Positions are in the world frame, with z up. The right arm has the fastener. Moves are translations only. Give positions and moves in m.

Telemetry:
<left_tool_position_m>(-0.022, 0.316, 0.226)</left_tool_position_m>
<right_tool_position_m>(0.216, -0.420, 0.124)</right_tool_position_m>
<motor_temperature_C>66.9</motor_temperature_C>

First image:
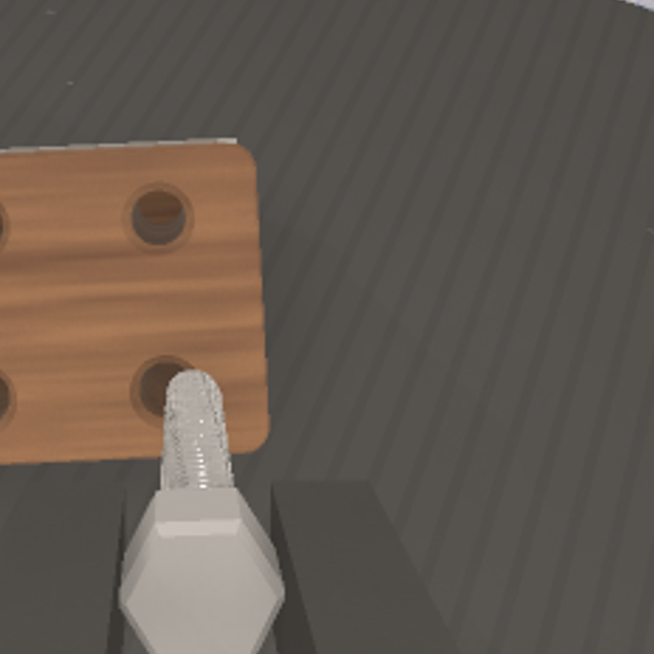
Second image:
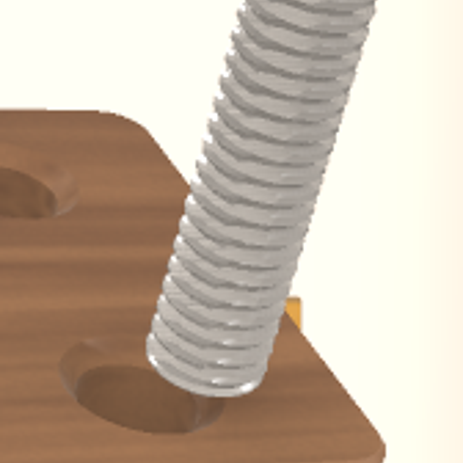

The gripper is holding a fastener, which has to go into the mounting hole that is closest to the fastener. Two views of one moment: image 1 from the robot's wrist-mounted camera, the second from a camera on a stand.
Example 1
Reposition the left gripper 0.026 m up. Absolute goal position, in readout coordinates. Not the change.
(-0.022, 0.316, 0.252)
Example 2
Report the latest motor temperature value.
66.9 C
